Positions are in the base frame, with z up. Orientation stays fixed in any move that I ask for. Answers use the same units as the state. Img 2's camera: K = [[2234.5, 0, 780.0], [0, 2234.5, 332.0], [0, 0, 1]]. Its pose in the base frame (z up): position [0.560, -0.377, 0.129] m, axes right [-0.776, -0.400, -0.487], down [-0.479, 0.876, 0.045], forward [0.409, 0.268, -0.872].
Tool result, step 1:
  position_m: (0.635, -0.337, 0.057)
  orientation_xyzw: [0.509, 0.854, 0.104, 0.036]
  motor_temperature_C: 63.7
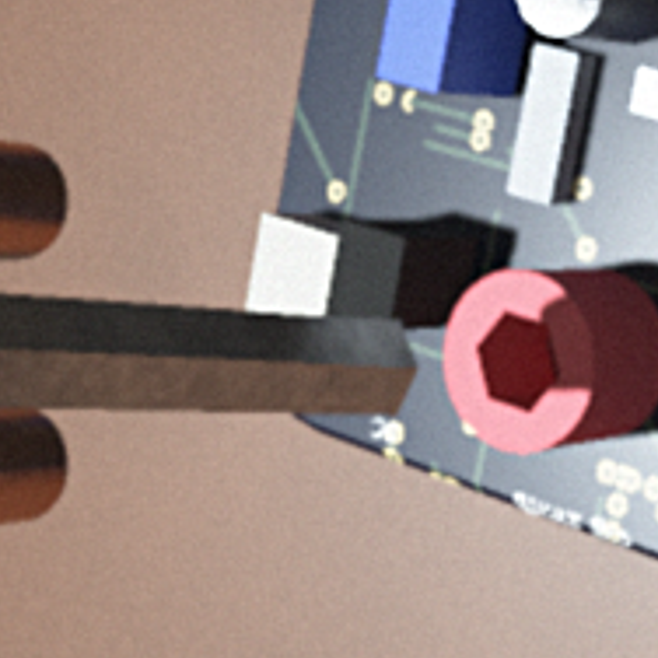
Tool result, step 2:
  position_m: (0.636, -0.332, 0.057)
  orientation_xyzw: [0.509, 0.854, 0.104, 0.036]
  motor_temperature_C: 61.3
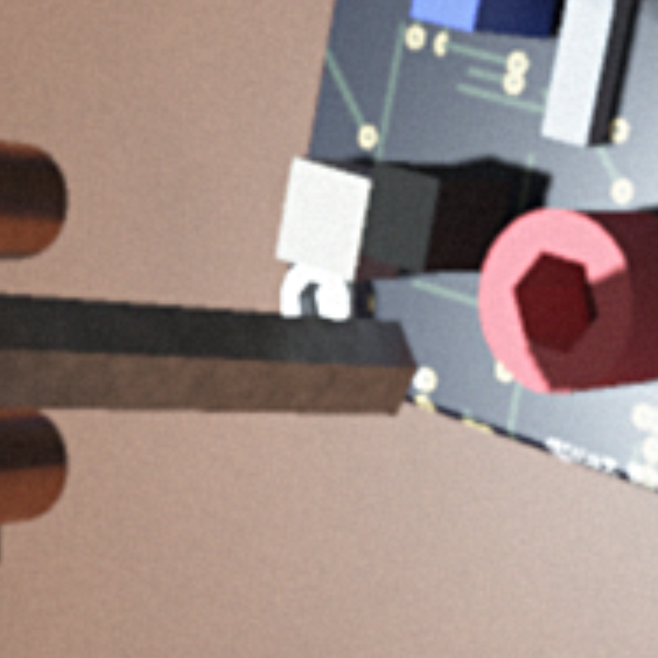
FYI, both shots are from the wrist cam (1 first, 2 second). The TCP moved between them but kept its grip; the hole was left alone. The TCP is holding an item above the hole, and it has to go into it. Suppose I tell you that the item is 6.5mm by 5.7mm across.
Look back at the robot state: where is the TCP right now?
(0.636, -0.332, 0.057)
